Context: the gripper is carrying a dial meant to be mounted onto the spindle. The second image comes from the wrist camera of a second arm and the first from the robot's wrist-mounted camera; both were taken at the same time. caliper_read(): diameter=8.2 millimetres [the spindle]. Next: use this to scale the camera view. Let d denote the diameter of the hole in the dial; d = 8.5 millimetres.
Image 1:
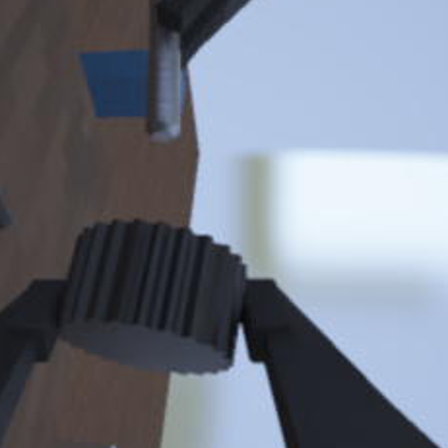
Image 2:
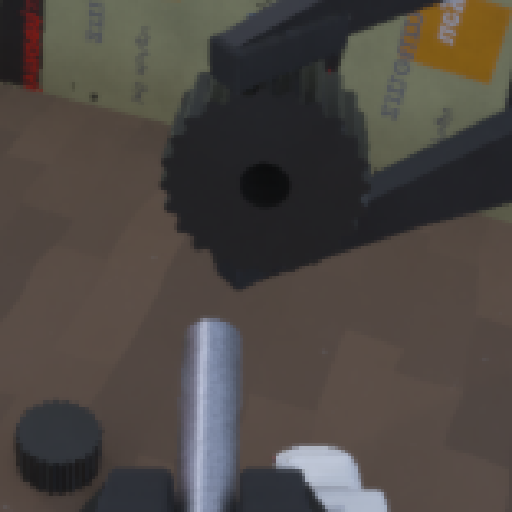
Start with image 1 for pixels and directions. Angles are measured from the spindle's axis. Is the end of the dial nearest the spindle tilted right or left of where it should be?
right
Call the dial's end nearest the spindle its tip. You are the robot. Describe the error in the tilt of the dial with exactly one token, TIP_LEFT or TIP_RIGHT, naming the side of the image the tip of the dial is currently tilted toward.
TIP_RIGHT
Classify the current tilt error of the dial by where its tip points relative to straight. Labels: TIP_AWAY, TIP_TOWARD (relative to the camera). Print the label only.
TIP_AWAY
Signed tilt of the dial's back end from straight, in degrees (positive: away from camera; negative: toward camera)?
-3.5°
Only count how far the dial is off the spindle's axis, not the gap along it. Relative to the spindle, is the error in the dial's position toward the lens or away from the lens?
Toward the lens
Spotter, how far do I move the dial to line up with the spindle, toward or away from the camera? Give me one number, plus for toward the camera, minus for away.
-8 mm
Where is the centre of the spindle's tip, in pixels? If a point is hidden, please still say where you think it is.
(162, 136)
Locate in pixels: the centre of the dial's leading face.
(161, 259)
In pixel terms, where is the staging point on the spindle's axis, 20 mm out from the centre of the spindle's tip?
(162, 214)
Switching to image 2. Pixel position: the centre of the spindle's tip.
(212, 331)
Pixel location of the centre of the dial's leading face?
(264, 185)
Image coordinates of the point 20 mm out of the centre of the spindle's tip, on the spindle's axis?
(215, 238)
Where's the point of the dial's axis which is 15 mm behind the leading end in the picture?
(269, 146)
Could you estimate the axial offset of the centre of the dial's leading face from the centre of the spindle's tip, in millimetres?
33 mm
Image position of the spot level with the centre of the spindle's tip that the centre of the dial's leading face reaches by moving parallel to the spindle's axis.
(267, 331)
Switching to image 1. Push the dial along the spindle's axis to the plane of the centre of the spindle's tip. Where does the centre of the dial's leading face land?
(162, 118)
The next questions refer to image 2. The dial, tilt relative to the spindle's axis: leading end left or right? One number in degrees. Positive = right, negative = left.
-3.8
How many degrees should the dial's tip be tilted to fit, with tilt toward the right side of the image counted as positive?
3.8°
